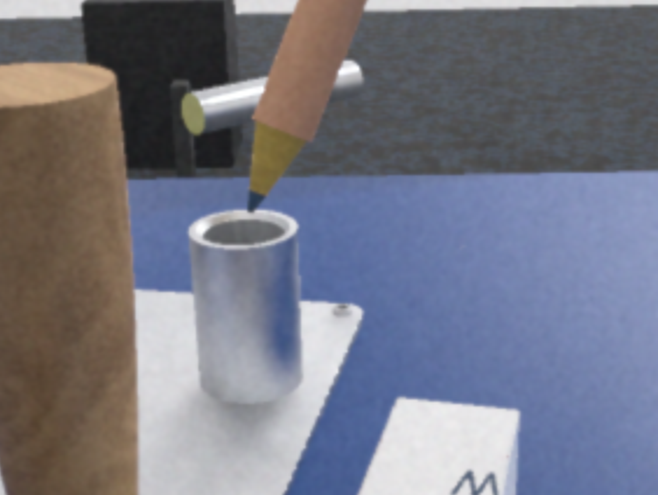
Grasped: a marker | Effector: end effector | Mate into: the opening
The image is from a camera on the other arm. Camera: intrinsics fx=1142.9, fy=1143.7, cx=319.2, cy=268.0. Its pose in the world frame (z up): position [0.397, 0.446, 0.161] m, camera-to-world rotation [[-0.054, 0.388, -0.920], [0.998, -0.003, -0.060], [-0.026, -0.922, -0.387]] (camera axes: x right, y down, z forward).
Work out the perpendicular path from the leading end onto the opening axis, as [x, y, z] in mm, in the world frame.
[-1.0, -1.9, 0.0]
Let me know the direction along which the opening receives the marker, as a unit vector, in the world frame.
[0.00, 0.00, -1.00]
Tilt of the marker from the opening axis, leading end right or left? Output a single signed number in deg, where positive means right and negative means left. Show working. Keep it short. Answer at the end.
Leading end at [249, 212]
30 mm back along its center line: [298, 86]
If it were straight, that would be at [242, 81]
The difference has a component of 56.4 px right
At about 4.58 px/mm, that's 56.4 / 4.58 = 12.3 mm
Its top leans asin(12.3 / 30) = 24° that way, so its leading end points left
=> -24
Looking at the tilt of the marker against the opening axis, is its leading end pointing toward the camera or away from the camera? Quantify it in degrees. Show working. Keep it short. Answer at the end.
If it were straight, the marker would be seen about 70° from end-on
It's seen about 85° from end-on
Its top leans 85 - 70 = 15° away from the camera, so its leading end points toward the camera
=> 15 degrees toward
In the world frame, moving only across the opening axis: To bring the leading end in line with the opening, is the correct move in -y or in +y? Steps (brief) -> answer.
Move right ≈ -1.7 mm, along [-0.13, 0.99, 0.00]
Move away from the camera ≈ 1.2 mm, along [-0.99, -0.13, 0.00]
y: -1.7 × 0.99 + 1.2 × -0.13 = -1.8 mm
=> -y
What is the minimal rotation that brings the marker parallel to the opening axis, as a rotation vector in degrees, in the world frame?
[23, 17, 0]
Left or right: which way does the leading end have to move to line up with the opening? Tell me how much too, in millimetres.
1.7 mm left
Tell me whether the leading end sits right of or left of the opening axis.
Right
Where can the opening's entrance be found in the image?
[243, 228]
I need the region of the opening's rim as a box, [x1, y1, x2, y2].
[202, 214, 283, 243]
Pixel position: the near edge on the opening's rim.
[243, 243]
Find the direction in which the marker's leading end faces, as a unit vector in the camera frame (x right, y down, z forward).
[-0.37, 0.92, 0.11]
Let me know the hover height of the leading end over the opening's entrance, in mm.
4.2
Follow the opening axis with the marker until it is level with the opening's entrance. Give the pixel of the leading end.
[250, 229]
